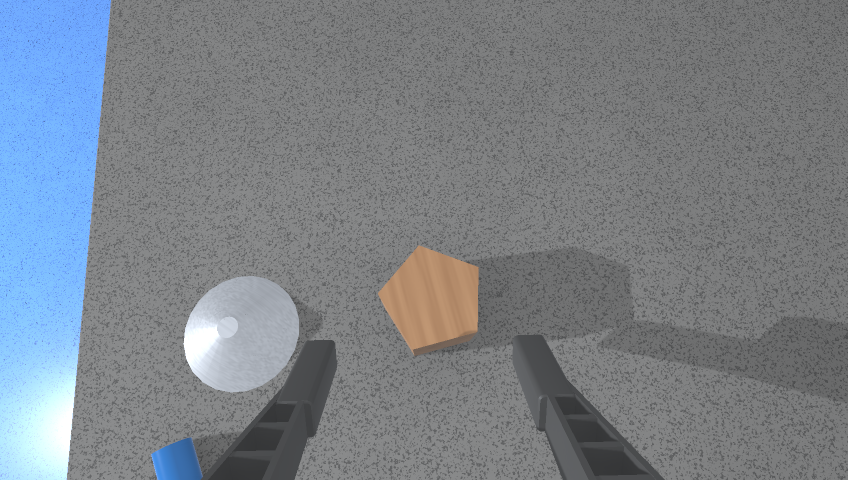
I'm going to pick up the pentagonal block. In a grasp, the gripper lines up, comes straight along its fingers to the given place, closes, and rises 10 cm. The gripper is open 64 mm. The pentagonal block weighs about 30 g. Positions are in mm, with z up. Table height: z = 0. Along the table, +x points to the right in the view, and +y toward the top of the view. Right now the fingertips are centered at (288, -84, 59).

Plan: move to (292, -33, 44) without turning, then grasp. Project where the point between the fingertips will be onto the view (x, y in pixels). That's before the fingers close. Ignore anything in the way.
(433, 233)

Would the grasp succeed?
No
